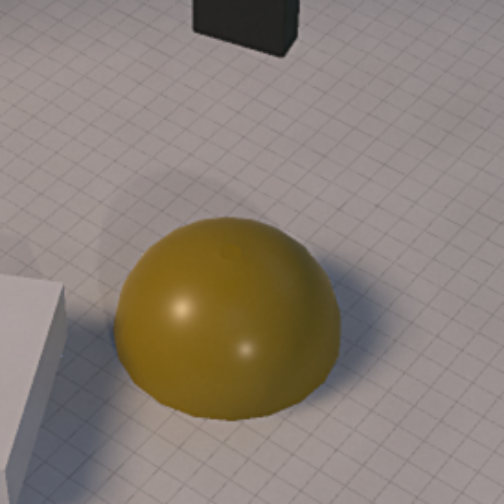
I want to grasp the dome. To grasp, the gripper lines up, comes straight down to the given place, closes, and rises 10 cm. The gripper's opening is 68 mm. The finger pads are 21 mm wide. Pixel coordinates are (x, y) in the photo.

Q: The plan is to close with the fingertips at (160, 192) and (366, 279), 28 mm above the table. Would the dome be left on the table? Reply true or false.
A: true
